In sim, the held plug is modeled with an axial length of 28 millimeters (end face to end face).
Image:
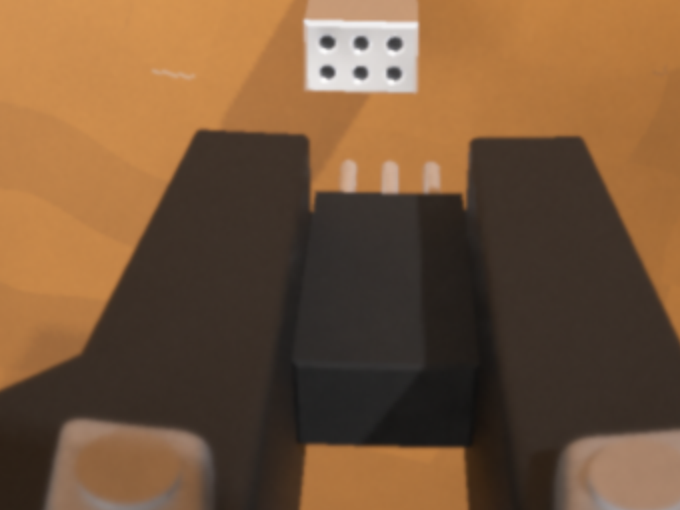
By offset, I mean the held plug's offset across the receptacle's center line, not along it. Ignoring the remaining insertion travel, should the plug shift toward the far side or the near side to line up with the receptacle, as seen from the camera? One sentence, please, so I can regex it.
It should shift toward the near side.
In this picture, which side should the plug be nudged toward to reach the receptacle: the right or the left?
It should be nudged toward the left.
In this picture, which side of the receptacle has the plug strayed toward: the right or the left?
It has strayed toward the right.
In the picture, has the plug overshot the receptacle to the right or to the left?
It has overshot to the right.
